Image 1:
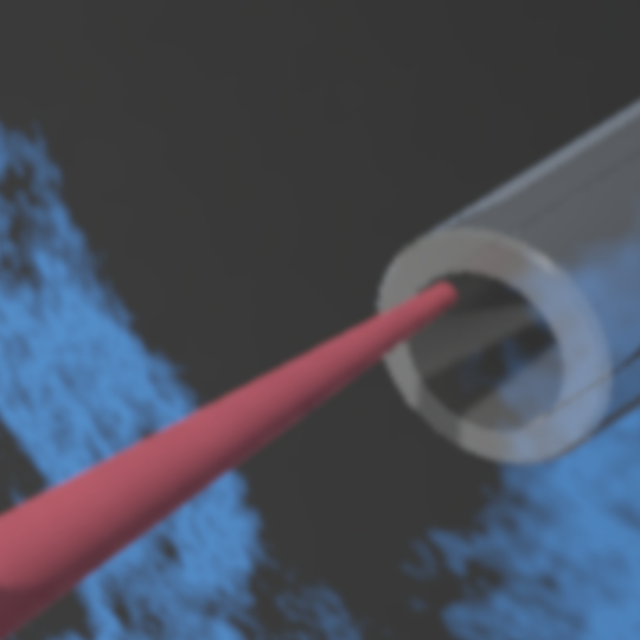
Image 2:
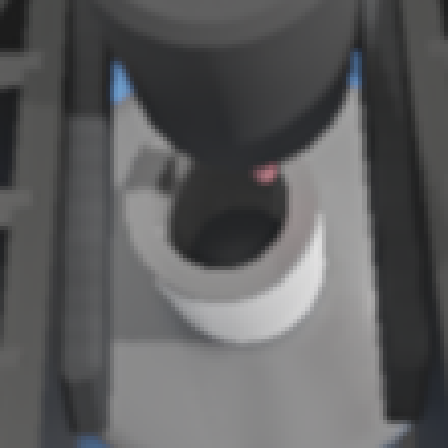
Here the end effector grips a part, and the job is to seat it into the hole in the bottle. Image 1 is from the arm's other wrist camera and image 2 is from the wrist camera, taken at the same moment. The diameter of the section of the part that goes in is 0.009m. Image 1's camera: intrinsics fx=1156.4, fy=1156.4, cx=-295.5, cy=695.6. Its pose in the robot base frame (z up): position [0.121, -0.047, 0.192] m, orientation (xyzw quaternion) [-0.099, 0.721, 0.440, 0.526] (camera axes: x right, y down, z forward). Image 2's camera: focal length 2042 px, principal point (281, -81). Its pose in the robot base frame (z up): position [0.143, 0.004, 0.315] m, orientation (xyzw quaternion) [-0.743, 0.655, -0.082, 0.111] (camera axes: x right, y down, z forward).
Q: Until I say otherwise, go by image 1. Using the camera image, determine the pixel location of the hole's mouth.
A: (479, 353)
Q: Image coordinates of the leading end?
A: (445, 294)
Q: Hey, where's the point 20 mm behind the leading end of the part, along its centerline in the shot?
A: (215, 440)
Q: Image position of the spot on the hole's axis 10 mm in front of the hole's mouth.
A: (366, 425)
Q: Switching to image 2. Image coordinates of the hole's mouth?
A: (221, 202)
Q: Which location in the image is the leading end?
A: (264, 171)
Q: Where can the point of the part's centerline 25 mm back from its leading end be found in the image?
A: (254, 124)
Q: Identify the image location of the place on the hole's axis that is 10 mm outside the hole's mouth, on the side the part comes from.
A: (215, 187)
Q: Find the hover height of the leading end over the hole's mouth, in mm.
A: 0.1
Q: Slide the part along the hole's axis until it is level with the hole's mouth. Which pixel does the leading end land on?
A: (264, 171)
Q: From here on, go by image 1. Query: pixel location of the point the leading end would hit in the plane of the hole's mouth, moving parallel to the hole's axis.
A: (447, 293)
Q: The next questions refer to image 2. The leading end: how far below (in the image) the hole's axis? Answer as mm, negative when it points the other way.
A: -2.9
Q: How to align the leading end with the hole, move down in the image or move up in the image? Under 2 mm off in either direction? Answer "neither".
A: down
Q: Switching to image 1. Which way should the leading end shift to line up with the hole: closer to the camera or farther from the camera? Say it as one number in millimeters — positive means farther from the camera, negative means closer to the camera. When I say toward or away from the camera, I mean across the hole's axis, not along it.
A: 0.8
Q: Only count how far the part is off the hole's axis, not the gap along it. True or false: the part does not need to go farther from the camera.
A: False
